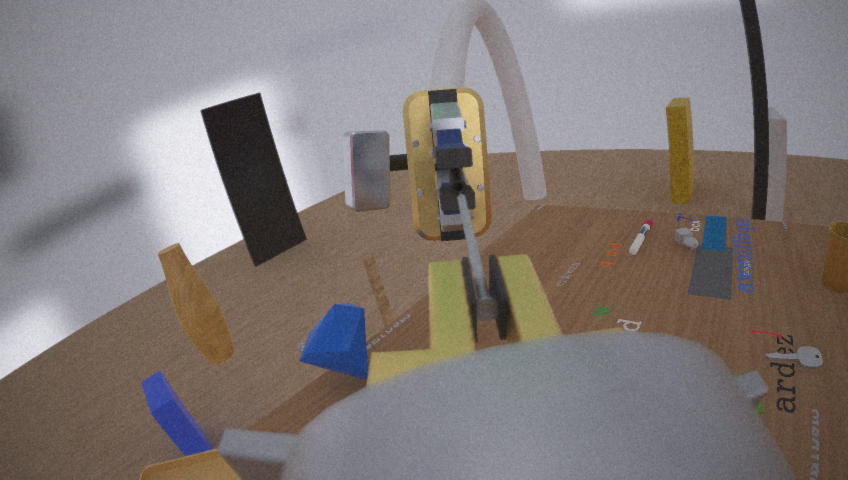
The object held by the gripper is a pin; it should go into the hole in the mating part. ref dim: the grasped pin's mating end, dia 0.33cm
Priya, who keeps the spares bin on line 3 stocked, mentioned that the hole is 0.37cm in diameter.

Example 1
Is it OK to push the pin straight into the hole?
Yes. It's lined up and straight, so push it straight in.
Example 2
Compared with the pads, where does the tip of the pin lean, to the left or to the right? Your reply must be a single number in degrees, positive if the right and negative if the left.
0.0
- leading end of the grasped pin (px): [460, 193]
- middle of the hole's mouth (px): [458, 188]
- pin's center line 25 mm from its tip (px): [465, 218]
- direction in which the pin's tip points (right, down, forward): [0.00, -0.47, 0.88]
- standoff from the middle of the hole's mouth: 7.3 mm
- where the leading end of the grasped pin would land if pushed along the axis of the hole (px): [458, 188]
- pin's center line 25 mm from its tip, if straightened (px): [465, 218]
